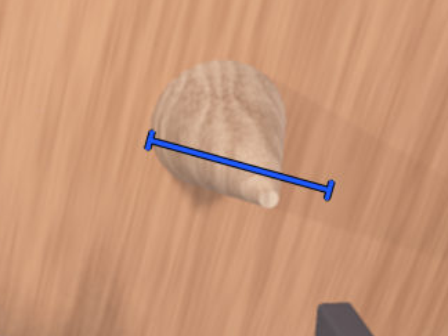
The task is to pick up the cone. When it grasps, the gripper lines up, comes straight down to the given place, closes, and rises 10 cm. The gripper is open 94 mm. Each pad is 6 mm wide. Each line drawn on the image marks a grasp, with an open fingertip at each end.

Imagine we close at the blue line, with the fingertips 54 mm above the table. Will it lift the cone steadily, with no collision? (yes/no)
yes
